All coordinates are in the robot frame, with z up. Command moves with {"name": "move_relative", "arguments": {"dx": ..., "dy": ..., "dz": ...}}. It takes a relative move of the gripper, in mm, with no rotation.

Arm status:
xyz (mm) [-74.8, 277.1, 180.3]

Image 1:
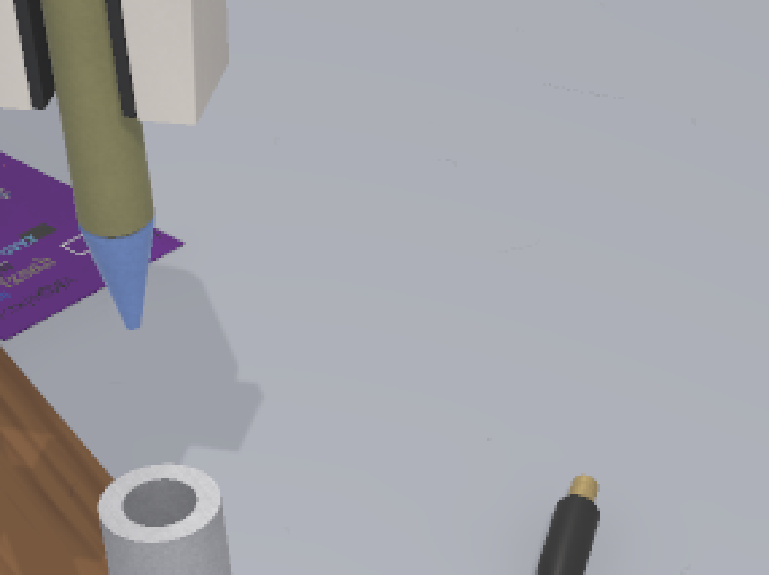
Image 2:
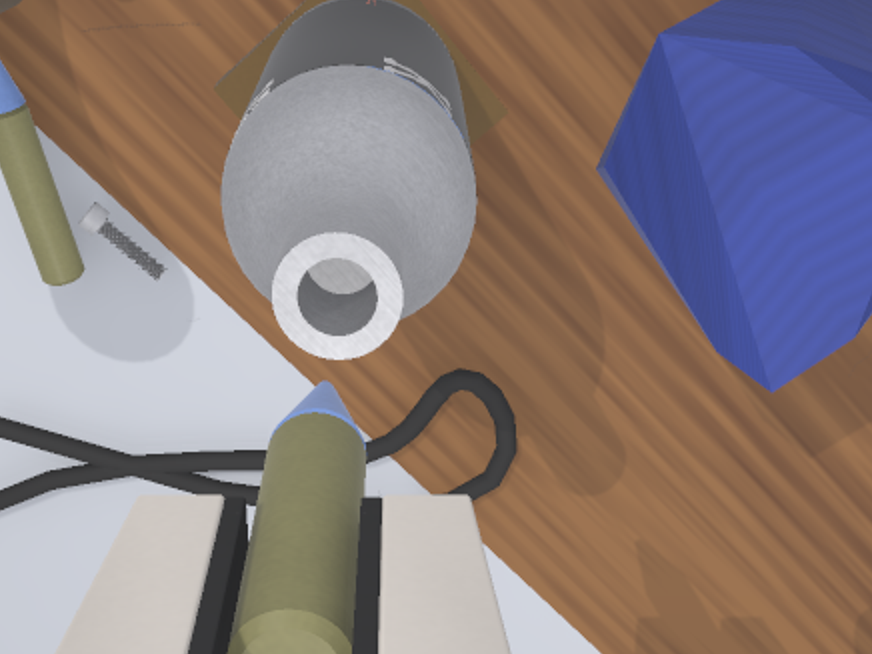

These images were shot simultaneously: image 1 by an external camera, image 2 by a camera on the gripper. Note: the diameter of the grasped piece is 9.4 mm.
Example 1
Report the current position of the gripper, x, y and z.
[-74.8, 277.1, 180.3]
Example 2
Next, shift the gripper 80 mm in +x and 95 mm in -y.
{"name": "move_relative", "arguments": {"dx": 80.0, "dy": -95.0, "dz": 0.0}}
